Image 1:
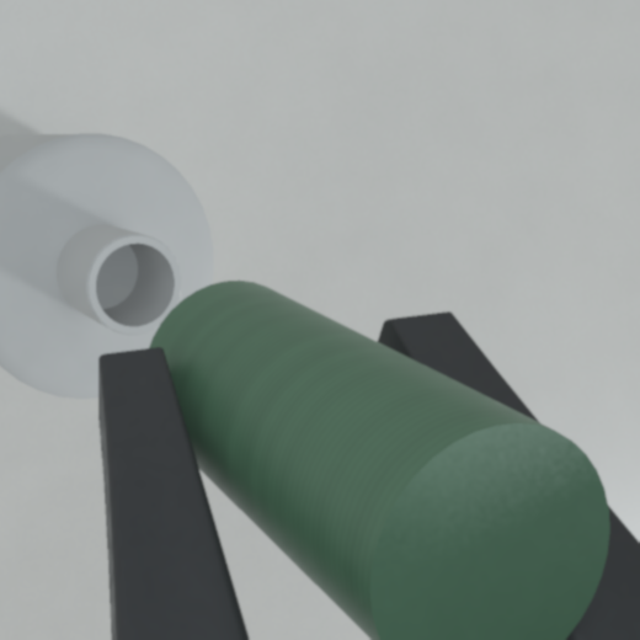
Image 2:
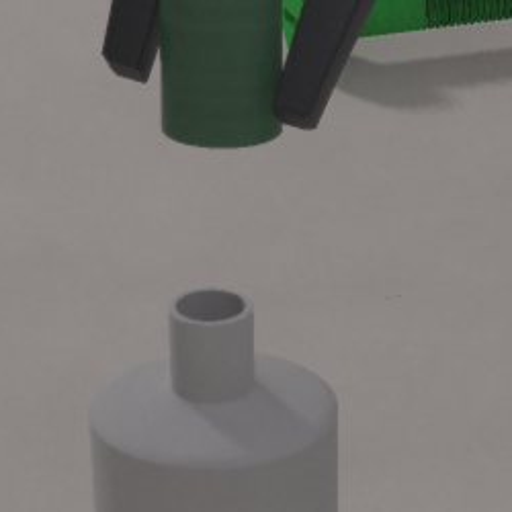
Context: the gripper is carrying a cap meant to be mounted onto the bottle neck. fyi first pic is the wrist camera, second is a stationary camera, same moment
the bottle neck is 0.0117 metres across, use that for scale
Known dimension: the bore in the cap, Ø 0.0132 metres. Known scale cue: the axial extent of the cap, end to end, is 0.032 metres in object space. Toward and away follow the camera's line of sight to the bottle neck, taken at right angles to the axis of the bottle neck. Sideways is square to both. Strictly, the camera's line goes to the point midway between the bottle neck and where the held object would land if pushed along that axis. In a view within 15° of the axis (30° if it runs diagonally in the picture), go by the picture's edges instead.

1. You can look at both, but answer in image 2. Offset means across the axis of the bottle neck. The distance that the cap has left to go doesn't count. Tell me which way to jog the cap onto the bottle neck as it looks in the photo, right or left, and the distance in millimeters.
Left, 2 millimeters
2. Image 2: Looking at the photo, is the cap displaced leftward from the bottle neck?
No
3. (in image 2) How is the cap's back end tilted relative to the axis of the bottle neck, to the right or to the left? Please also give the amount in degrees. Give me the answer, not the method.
right, 1.2°
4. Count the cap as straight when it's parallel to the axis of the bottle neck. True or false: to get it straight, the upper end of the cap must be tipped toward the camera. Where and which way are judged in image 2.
True
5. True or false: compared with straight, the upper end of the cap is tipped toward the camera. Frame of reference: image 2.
False
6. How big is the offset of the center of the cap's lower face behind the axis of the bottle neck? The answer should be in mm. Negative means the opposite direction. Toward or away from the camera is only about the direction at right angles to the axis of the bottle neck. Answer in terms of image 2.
3
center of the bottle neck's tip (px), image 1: (135, 285)
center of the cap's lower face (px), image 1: (226, 367)
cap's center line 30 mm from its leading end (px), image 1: (473, 545)
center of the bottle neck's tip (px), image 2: (210, 305)
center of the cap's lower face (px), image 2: (221, 131)
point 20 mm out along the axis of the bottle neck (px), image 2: (206, 170)
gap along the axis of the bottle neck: 24 mm
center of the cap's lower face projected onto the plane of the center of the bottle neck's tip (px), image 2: (226, 295)
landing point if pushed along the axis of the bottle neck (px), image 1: (128, 316)
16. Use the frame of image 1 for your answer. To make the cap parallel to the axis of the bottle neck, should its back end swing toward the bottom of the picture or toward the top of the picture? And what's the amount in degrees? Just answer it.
up, 5.0°
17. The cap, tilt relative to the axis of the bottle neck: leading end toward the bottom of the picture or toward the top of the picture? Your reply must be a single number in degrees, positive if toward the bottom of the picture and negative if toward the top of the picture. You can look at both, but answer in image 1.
-5.0
